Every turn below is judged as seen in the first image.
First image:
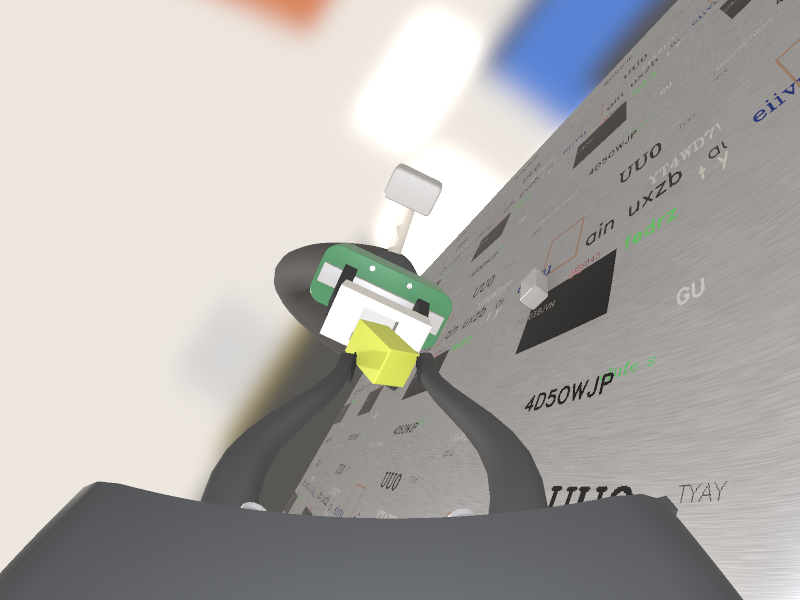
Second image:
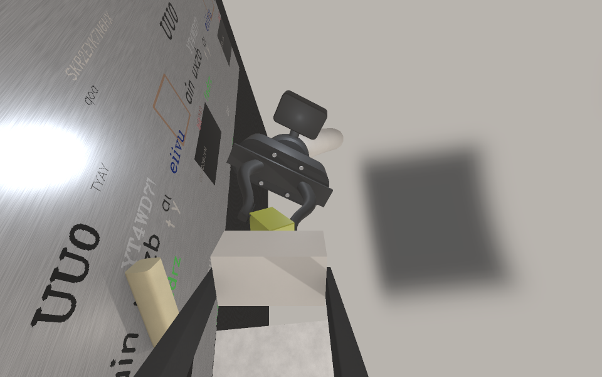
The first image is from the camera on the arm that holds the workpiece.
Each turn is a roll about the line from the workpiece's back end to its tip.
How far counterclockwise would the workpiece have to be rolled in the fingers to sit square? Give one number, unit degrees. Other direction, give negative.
31
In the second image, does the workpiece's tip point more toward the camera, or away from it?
Toward
